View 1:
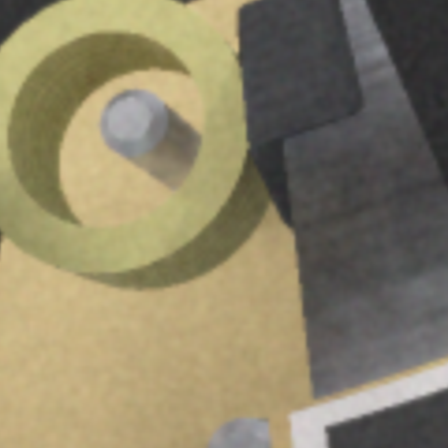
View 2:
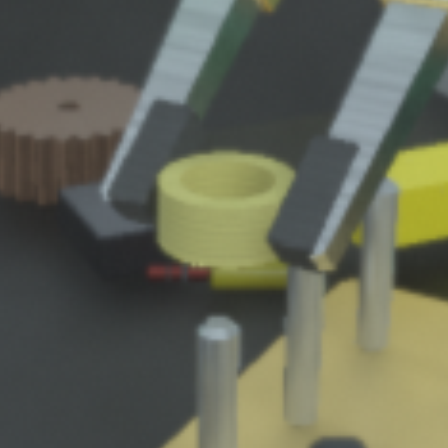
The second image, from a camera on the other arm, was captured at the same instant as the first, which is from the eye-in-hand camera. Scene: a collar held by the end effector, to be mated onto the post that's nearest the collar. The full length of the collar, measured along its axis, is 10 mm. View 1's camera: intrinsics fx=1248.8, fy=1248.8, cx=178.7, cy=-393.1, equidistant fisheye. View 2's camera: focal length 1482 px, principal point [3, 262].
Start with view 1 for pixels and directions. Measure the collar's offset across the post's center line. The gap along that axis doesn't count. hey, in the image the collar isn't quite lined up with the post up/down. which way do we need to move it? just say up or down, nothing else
up
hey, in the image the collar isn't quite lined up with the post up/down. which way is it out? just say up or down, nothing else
down
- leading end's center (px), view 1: [147, 157]
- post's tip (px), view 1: [129, 118]
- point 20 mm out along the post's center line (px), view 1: [41, 50]
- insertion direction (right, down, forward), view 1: [0.29, 0.60, 0.75]
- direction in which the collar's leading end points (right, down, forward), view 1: [0.29, 0.59, 0.75]
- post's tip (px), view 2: [218, 322]
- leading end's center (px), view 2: [226, 238]
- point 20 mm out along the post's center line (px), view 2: [220, 203]
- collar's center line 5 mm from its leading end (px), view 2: [226, 209]
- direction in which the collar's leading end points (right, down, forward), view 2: [0.05, 0.89, 0.44]
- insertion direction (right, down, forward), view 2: [0.05, 0.89, 0.44]
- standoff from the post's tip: 10 mm
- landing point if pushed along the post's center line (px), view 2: [225, 298]
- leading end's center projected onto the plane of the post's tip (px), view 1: [185, 184]
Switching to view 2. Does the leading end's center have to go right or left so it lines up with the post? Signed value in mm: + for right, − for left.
-1
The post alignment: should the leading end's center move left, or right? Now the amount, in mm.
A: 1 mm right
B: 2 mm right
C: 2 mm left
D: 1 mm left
D
